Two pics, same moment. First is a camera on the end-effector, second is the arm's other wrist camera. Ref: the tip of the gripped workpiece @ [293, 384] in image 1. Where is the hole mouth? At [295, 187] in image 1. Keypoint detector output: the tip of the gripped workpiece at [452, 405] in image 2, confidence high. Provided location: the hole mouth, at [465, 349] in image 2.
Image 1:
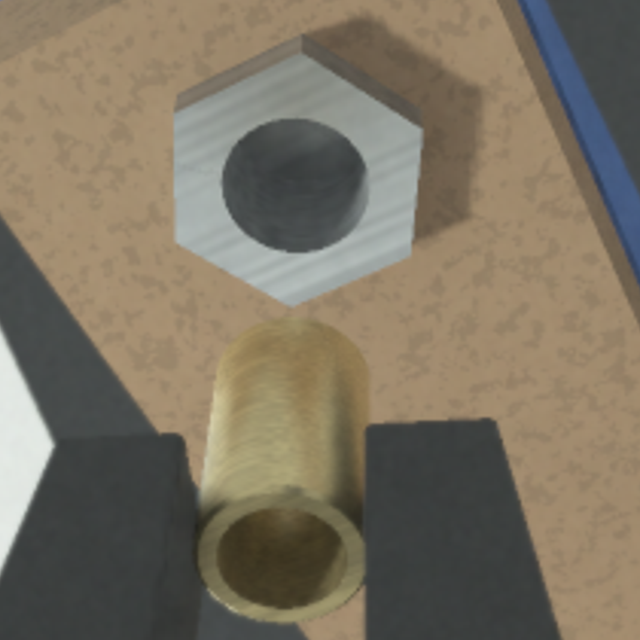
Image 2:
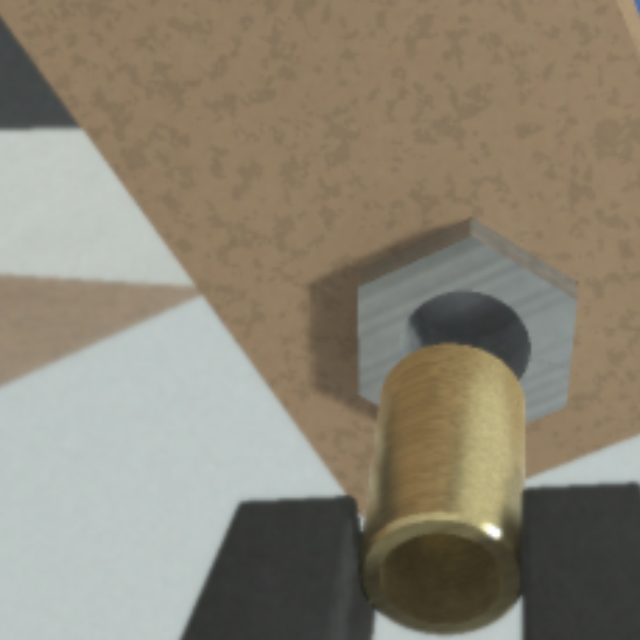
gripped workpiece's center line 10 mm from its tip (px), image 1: [287, 476]
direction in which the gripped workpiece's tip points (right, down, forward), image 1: [0.00, -0.64, 0.77]
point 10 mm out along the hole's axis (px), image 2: [461, 419]
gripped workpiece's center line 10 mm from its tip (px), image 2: [446, 497]
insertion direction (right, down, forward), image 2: [0.00, -0.67, 0.75]
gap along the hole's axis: 16.3 mm
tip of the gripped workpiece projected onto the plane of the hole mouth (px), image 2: [460, 289]
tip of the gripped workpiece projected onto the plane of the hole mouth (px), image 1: [301, 254]
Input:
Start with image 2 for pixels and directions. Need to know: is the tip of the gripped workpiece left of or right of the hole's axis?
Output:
left
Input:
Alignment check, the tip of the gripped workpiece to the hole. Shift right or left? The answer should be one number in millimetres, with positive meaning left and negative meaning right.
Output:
-0.7
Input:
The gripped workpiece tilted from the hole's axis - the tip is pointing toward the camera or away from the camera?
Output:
toward
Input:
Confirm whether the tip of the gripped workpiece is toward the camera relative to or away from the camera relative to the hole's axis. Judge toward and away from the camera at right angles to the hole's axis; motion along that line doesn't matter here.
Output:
toward
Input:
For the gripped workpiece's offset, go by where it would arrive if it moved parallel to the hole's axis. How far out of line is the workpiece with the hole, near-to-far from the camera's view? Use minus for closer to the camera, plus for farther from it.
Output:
-5.3 mm
